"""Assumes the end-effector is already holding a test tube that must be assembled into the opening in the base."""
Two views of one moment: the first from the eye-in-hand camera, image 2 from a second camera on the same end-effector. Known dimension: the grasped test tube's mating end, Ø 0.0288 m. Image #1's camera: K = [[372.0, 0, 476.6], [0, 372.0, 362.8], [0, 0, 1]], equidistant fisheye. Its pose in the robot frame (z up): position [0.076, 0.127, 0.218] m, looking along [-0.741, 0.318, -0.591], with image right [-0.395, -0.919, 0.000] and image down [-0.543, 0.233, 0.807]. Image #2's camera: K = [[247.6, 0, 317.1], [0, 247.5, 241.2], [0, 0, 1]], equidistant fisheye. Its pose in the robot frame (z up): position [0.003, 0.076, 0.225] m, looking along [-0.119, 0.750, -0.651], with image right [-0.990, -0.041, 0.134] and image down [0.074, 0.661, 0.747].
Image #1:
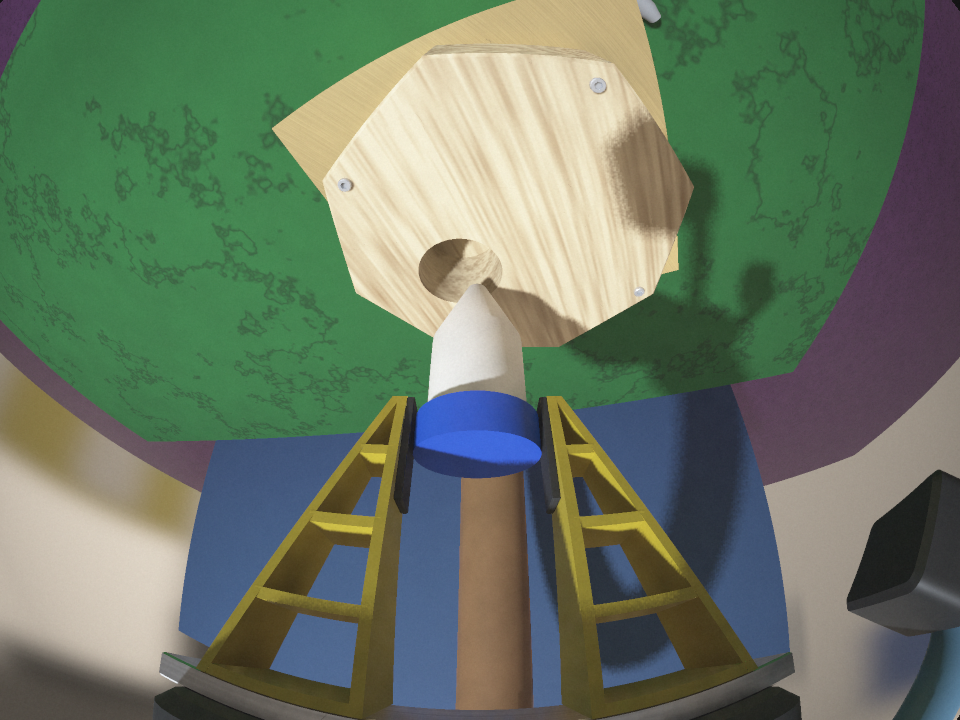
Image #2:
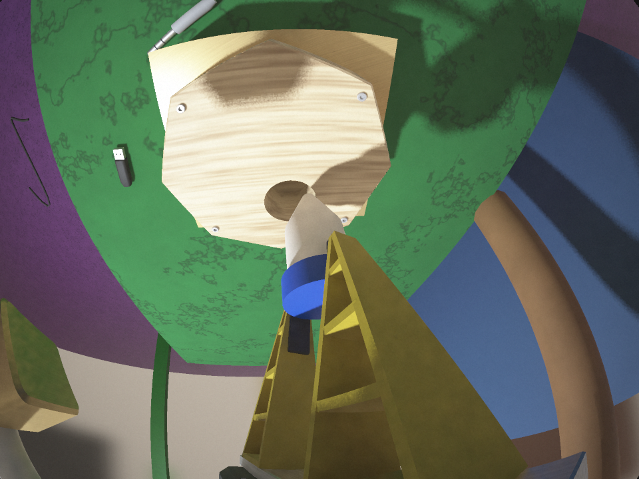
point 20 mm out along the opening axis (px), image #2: [292, 226]
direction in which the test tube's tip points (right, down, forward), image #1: [0.00, -0.81, 0.59]
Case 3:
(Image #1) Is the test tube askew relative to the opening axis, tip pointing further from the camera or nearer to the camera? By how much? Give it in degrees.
0°
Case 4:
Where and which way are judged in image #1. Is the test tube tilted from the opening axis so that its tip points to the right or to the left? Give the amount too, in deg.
0°
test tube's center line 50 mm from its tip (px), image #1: [477, 409]
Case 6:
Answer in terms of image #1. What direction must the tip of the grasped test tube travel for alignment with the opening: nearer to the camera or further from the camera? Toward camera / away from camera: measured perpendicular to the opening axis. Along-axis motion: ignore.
nearer
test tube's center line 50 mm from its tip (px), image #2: [320, 271]
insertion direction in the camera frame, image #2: [-0.13, -0.75, 0.65]
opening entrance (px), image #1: [460, 273]
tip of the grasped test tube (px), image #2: [308, 198]
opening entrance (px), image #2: [290, 202]
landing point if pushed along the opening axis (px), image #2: [308, 198]
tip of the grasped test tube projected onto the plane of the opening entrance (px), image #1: [477, 290]
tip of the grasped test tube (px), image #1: [477, 290]
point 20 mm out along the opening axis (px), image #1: [458, 313]
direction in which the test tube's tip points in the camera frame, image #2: [-0.13, -0.75, 0.65]
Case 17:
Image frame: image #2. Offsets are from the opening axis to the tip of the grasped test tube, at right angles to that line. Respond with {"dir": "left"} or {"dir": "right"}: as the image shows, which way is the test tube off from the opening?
{"dir": "right"}
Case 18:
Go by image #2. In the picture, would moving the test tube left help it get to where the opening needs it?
Yes
